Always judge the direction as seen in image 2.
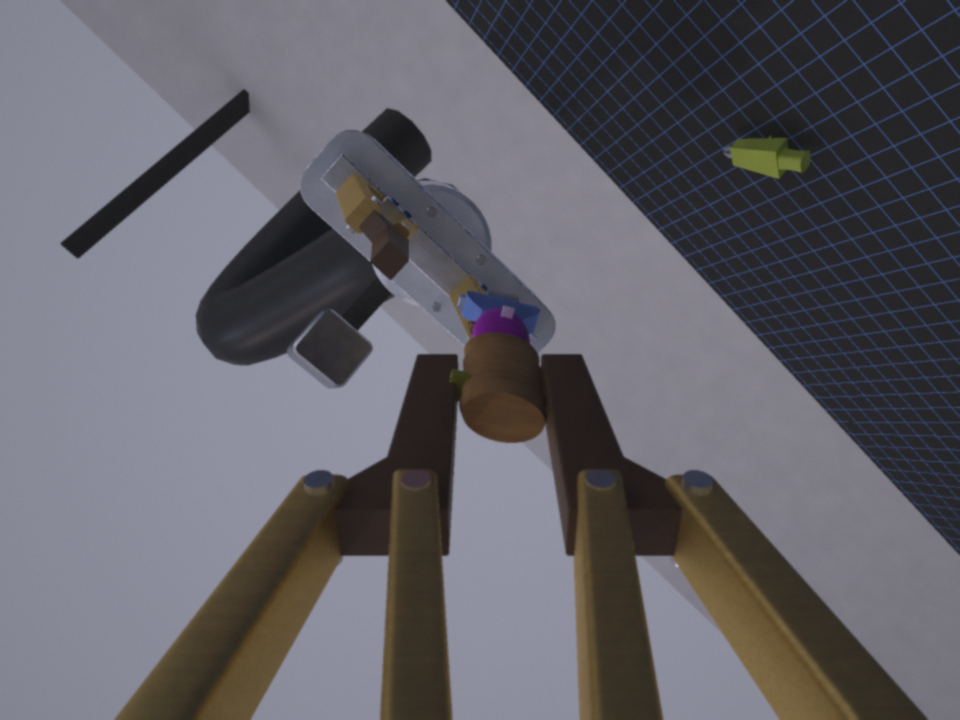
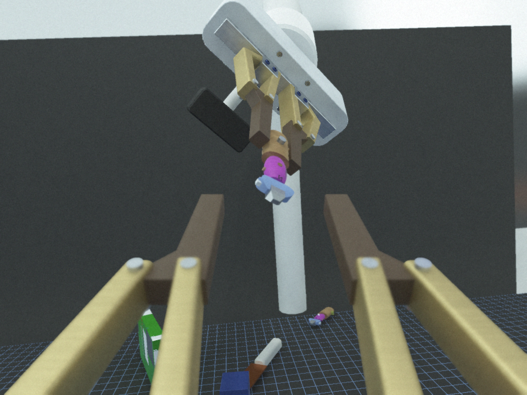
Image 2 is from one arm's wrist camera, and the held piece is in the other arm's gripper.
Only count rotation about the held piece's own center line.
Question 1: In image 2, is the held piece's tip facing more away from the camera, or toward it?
Toward

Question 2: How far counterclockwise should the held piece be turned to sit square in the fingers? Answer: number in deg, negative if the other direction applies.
-14

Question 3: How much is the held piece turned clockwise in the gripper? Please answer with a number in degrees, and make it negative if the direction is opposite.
-14
